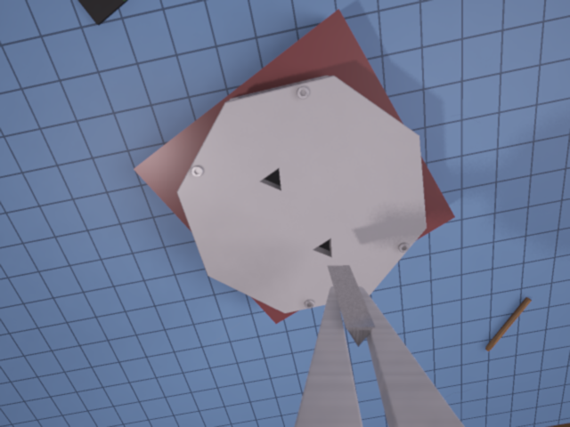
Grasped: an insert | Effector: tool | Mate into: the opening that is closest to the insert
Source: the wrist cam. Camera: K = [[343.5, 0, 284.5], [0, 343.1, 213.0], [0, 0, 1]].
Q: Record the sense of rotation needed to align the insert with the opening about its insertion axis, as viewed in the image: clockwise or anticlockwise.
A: anticlockwise
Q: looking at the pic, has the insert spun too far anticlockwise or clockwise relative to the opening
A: clockwise
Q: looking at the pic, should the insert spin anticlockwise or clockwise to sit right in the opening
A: anticlockwise
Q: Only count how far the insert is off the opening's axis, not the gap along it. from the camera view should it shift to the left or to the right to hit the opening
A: to the left
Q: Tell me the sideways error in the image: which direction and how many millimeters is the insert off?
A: Right, 3 mm
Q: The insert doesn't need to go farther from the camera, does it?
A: Yes, it does.
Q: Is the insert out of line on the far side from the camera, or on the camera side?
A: On the camera side, 3 mm.
